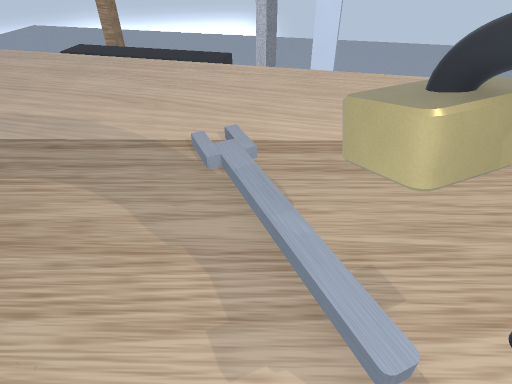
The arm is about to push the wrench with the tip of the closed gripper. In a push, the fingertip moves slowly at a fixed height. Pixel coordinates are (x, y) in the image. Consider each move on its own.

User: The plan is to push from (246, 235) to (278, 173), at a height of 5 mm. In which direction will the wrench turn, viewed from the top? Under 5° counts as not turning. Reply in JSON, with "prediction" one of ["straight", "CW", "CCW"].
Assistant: {"prediction": "straight"}

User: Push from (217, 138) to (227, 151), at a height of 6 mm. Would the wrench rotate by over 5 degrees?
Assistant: No.

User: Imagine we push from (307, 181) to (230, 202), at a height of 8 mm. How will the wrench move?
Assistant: It slides, and turns counterclockwise by about 15° (seen from above).

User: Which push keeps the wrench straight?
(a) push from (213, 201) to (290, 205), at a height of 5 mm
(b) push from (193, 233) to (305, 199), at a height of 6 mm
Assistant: (a)

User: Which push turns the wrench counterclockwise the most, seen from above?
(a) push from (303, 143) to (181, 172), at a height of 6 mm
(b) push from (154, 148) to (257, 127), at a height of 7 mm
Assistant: (a)
